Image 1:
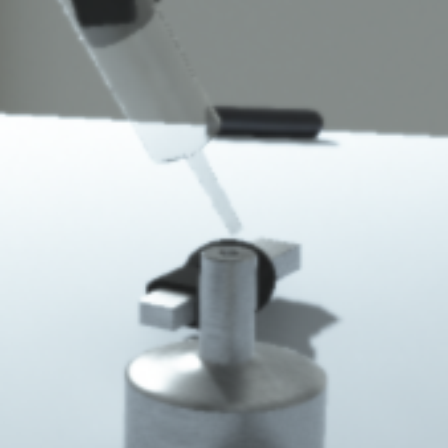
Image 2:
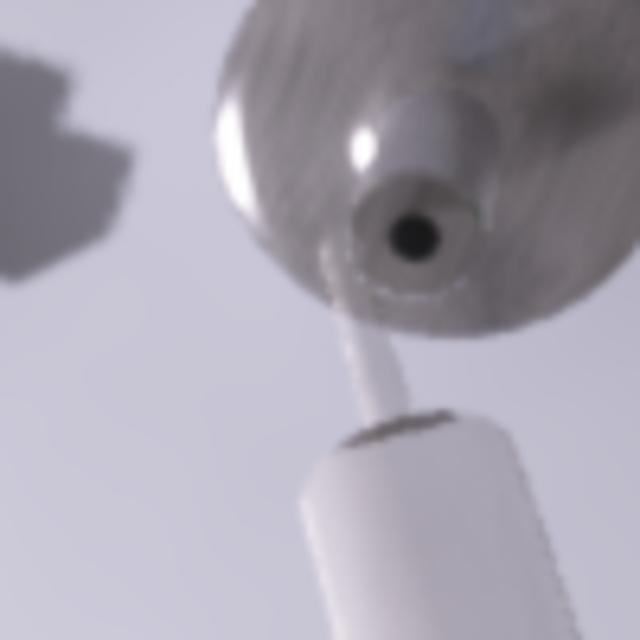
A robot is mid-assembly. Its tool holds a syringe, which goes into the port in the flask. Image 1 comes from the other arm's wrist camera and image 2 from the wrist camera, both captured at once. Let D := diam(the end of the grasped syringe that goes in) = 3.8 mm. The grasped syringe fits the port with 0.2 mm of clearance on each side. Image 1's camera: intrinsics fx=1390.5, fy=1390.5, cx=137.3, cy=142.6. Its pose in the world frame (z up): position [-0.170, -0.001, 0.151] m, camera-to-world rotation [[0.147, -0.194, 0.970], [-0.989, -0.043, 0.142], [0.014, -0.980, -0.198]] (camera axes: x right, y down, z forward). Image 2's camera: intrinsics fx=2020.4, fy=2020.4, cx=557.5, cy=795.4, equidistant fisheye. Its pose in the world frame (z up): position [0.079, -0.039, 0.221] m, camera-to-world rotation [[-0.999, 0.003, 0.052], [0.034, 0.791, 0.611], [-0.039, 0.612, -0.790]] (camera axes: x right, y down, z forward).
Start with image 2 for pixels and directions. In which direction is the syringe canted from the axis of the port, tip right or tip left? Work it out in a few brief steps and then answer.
Tip at [338, 244]
30 mm back along its center line: [433, 558]
If it were straight, that would be at [275, 422]
The difference has a component of 194.6 px right
At about 15.13 px/mm, that's 194.6 / 15.13 = 12.9 mm
Its rear end leans asin(12.9 / 30) = 25° that way, so its tip points left
Answer: Left
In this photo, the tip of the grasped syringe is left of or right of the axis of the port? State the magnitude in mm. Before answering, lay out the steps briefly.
Tip at [338, 244], port at [414, 237]
Gap along the axis ≈ 3.2 mm
Pushed straight in, it lands at [343, 228]
Its miss has a component of 69.8 px left
Scale that way ≈ 12.81 px/mm
Offset = 69.8 / 12.81 = 5.4 mm
Answer: Left, 5.4 mm
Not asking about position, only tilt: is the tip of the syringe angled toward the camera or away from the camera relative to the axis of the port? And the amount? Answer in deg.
Toward, 20°
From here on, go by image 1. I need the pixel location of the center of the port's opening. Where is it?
[229, 253]
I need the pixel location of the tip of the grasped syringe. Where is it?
[236, 230]
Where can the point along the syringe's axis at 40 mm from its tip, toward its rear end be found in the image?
[146, 70]
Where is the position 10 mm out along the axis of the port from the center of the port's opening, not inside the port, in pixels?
[230, 204]
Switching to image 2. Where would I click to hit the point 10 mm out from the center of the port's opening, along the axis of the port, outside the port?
[400, 288]
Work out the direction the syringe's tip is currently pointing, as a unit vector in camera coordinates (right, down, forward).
[-0.28, -0.86, 0.42]
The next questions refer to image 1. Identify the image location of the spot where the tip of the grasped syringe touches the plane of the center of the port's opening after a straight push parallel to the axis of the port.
[236, 246]
